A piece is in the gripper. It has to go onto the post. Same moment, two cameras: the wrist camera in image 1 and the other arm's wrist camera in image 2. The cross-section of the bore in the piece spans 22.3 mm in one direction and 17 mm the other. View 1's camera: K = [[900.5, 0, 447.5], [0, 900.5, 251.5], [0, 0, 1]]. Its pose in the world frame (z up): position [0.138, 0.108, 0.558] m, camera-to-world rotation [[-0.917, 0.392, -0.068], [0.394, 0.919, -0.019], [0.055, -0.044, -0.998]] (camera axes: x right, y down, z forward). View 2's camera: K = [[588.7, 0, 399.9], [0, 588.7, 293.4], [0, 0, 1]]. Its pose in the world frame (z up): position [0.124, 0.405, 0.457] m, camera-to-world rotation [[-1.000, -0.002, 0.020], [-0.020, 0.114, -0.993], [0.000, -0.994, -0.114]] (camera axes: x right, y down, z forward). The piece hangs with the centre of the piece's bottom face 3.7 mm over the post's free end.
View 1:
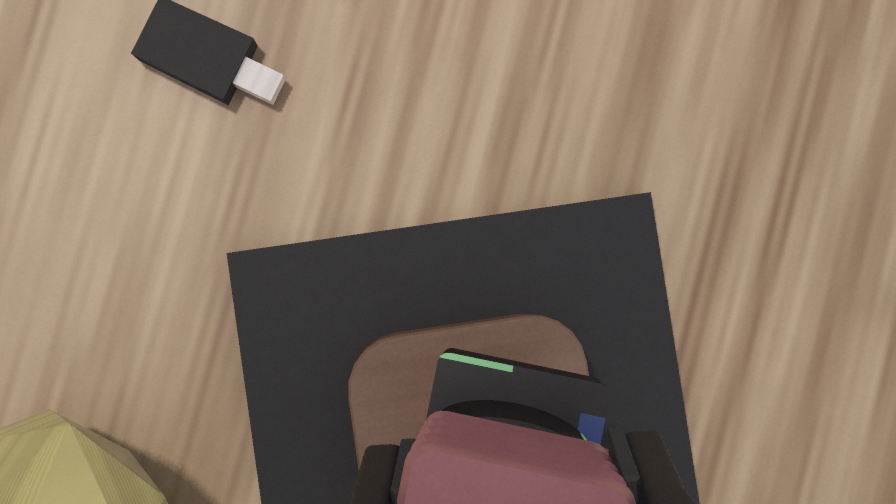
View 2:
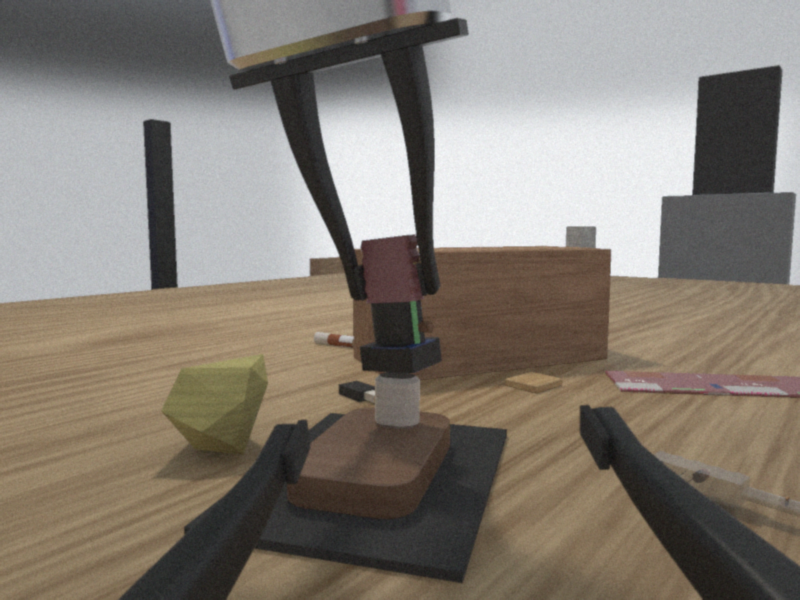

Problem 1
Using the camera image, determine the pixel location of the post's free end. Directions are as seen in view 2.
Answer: (397, 375)
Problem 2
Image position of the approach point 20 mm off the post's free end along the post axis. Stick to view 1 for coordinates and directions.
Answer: (517, 464)
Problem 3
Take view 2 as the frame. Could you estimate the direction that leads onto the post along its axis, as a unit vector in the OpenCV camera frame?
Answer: [0.00, 0.99, 0.11]
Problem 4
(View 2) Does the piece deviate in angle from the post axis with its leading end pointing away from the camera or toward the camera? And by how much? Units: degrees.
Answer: toward, 2 degrees
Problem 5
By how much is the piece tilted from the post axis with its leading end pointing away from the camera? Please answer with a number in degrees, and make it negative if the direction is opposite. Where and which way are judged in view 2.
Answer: -2
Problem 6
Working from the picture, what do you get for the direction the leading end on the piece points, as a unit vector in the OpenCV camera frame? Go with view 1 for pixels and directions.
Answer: [0.06, 0.03, 1.00]
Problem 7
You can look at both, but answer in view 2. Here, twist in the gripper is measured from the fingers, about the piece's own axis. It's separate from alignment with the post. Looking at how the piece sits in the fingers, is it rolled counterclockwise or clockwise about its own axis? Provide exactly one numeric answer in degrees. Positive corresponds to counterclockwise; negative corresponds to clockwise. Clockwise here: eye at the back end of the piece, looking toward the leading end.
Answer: -15
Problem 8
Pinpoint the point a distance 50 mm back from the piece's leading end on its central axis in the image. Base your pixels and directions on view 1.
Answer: (514, 492)
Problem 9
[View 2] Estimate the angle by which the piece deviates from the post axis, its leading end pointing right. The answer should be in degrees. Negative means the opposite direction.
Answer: +6
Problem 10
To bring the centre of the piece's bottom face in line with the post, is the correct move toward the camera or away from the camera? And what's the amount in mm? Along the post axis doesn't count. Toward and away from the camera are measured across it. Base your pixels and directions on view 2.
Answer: toward, 2.8 mm
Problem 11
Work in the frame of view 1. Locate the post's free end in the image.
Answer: (503, 444)
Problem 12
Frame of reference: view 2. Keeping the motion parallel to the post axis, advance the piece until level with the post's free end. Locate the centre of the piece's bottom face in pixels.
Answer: (402, 373)
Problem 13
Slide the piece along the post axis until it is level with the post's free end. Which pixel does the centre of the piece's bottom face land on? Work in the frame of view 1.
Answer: (508, 425)
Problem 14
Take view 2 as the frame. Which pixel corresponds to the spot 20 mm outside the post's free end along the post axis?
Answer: (397, 332)
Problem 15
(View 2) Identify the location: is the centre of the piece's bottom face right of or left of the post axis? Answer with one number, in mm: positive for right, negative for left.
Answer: +2.2
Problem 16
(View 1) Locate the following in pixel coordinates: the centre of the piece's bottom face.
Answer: (510, 428)
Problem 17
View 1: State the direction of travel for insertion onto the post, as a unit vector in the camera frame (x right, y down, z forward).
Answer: [-0.05, 0.04, 1.00]
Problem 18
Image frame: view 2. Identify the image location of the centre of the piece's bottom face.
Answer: (402, 366)
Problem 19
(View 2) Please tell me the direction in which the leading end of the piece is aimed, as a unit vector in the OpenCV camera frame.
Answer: [0.11, 0.99, 0.08]
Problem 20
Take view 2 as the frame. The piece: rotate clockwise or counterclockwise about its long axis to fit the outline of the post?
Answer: counterclockwise
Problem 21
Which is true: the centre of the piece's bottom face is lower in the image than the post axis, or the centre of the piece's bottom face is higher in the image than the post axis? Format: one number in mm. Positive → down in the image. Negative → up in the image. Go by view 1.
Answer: -3.5
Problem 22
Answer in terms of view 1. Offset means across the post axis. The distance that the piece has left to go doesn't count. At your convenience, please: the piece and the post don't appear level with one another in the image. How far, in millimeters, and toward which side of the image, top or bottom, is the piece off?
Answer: Toward the top, 3.5 mm
